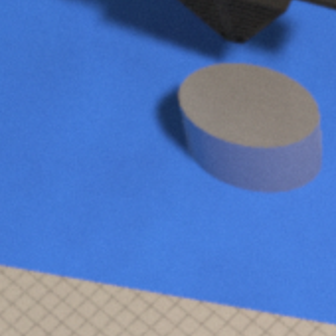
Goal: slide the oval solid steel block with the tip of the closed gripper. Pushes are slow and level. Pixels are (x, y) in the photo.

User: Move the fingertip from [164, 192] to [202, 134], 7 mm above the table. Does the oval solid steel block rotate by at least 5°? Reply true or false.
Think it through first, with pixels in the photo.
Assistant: In the photo, it goes mostly up.
The center of mass is at [251, 128]. Projected to the push's height, it's at [253, 143].
The push's line passes left of the center of mass.
Pushing up, left of the center of mass, turns it clockwise.
Answer: true
